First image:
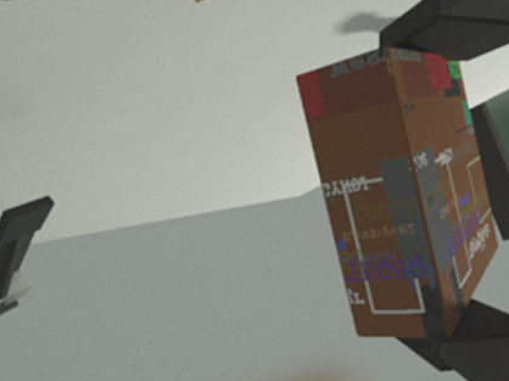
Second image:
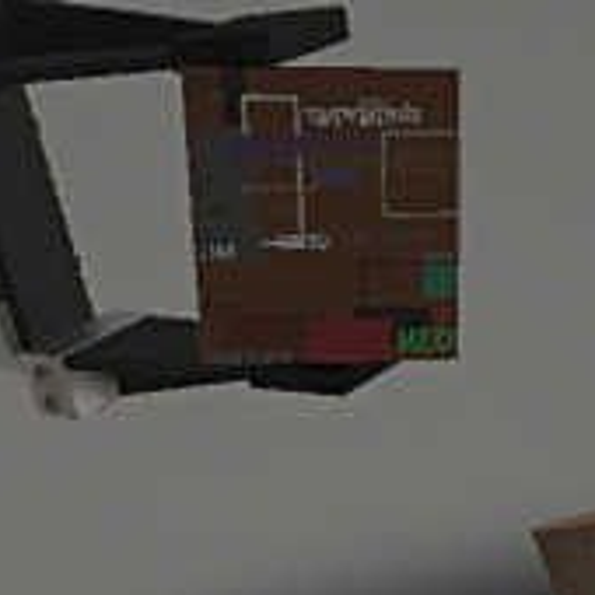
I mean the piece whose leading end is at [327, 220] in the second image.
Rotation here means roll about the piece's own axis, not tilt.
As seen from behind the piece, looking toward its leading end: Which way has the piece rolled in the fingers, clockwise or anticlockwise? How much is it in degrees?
anticlockwise, 11 degrees

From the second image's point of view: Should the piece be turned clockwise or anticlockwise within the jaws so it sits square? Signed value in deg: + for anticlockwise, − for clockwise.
11
